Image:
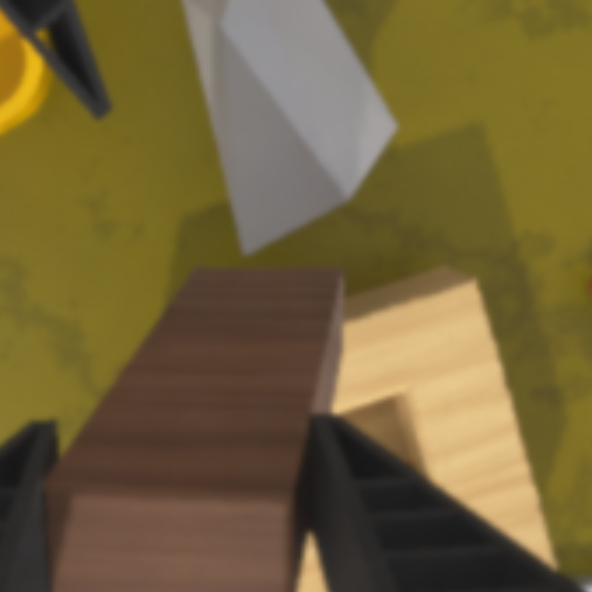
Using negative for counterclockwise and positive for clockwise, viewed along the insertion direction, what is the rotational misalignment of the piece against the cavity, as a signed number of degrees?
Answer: +17°
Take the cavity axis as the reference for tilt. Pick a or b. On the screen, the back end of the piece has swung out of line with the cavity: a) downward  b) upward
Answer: a
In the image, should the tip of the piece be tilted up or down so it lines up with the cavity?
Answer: down
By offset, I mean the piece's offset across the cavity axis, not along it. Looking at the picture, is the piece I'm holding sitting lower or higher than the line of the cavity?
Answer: higher
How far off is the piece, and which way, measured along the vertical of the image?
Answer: 26.2 mm toward the top
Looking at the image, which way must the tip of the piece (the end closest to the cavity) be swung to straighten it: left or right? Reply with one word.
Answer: left
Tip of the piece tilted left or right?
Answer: Right
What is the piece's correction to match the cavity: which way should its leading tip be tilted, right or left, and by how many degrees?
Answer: Left, 9 degrees
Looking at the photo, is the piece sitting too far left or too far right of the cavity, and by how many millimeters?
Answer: Too far left, 11.6 mm
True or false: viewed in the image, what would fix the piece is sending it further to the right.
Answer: True
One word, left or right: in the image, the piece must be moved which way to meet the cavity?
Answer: right
